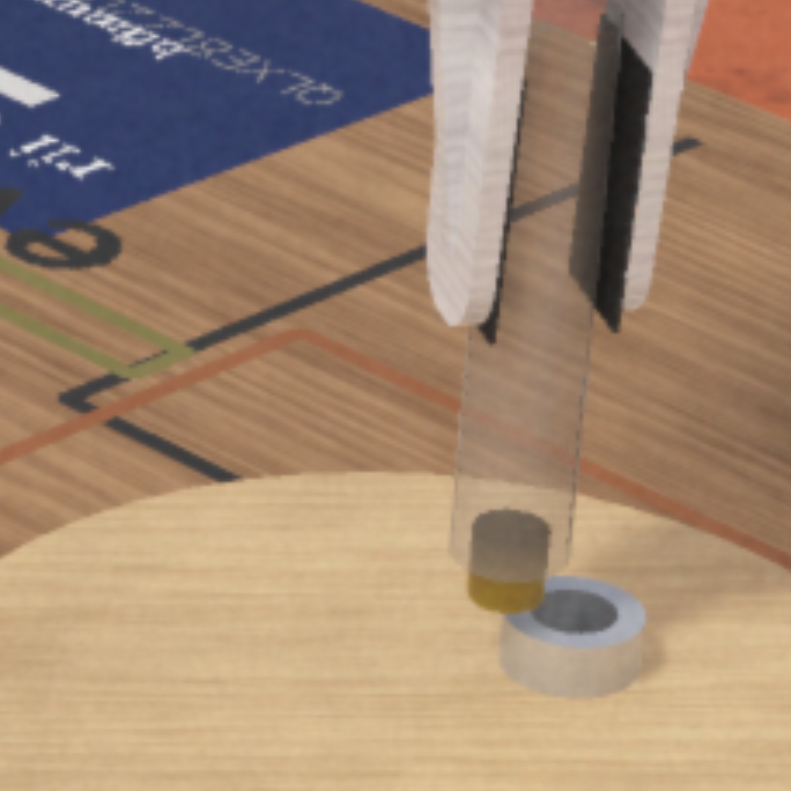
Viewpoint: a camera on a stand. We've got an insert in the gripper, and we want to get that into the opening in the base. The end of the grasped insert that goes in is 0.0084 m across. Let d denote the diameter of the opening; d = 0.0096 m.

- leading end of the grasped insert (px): (505, 595)
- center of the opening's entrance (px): (574, 611)
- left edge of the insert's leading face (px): (468, 591)
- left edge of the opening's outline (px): (530, 607)
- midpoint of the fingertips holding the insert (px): (532, 307)
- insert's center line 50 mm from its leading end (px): (545, 171)
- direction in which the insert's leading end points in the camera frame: [-0.10, 0.94, 0.34]
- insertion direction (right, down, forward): [-0.10, 0.94, 0.34]
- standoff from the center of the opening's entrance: 2.6 mm
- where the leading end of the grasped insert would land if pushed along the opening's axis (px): (503, 616)
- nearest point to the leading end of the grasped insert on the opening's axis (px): (576, 590)
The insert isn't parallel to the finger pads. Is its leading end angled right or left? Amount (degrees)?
0°
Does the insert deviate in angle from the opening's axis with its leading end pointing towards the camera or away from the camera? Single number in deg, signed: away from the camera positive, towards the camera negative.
0
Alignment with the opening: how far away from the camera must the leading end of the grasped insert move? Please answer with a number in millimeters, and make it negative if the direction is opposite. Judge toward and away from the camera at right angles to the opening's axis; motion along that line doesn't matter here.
2.6
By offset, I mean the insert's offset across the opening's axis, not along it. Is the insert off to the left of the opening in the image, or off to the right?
It's off to the left.
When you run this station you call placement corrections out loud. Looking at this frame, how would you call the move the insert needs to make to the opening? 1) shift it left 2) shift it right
2
